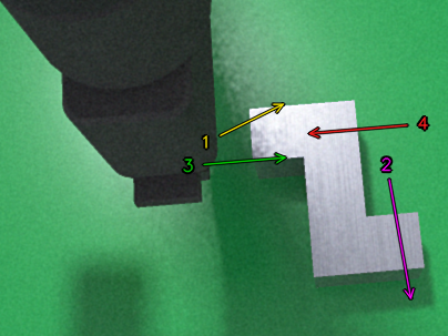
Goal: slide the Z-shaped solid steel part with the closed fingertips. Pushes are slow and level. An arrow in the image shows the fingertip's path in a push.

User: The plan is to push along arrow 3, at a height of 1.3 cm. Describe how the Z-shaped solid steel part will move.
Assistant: It slides, and turns clockwise by about 10° (seen from above).
